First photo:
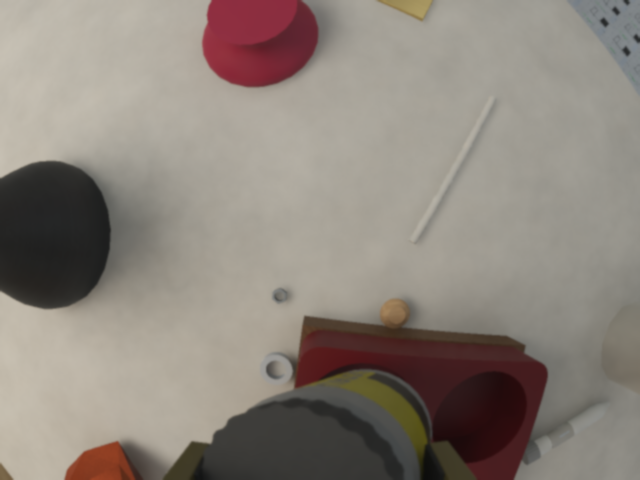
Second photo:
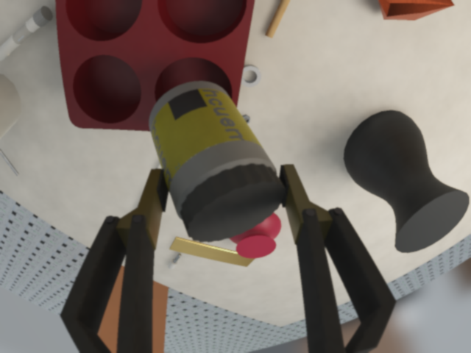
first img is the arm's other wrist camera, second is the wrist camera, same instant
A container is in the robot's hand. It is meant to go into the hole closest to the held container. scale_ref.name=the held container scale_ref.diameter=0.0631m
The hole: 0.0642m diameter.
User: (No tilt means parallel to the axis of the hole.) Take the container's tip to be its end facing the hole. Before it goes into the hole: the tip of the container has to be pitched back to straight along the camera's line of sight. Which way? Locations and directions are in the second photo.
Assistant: Away from the lens
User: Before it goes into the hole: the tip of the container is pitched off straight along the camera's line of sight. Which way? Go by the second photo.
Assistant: Toward the lens
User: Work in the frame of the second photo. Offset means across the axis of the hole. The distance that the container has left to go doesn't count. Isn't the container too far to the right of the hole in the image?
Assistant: Yes
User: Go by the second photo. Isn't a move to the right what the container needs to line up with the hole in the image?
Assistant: No
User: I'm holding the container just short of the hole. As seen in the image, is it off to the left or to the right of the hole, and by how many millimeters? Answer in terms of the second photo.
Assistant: To the right, 1 mm
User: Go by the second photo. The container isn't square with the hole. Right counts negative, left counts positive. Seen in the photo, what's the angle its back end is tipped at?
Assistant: -23°
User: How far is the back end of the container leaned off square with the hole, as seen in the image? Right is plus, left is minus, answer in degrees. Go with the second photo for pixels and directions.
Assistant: 23°
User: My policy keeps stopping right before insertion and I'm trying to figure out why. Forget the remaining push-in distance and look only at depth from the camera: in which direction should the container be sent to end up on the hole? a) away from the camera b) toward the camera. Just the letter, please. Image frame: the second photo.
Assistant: b
